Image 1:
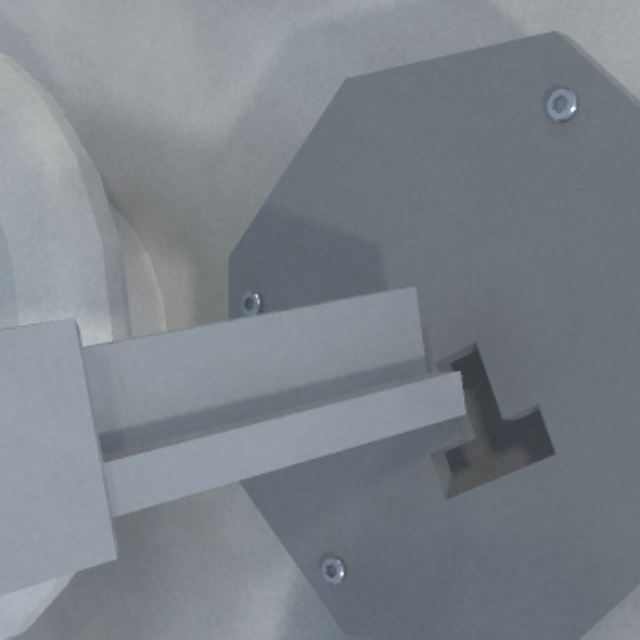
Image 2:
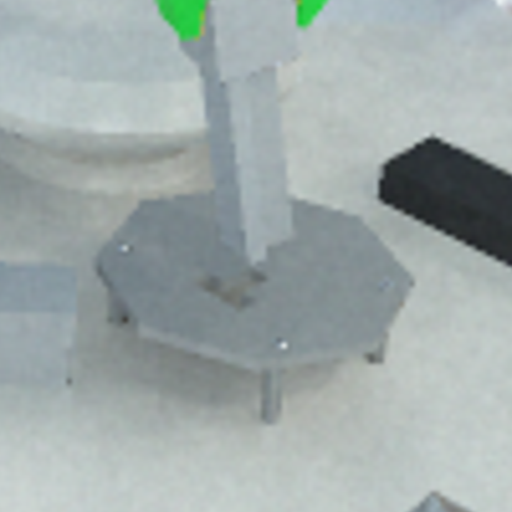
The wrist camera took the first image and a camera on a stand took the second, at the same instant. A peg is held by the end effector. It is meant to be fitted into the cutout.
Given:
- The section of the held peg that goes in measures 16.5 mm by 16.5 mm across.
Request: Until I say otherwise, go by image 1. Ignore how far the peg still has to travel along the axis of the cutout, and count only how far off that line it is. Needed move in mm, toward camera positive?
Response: 5 mm

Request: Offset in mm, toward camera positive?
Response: -5 mm

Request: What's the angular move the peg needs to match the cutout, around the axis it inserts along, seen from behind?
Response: 20.0 degrees counterclockwise

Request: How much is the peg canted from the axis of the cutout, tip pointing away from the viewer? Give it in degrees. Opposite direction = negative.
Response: -6.2

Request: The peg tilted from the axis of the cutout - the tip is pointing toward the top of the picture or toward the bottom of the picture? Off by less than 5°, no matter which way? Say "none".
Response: Up

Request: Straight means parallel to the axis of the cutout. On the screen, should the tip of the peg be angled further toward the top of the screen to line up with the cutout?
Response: No

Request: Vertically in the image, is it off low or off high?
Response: High

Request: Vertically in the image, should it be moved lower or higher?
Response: Lower
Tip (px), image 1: (408, 352)
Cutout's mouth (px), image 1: (476, 414)
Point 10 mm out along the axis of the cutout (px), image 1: (432, 416)
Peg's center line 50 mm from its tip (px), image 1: (87, 427)
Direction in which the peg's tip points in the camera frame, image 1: [0.76, -0.22, 0.61]
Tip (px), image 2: (261, 242)
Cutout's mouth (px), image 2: (238, 284)
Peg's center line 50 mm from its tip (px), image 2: (243, 76)
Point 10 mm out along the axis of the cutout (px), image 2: (242, 252)
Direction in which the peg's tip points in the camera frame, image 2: [0.12, 0.88, 0.45]
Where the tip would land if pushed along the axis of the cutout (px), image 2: (258, 270)
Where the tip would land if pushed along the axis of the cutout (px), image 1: (447, 353)

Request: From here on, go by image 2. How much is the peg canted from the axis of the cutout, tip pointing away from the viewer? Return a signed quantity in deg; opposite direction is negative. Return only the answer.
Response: -0.7
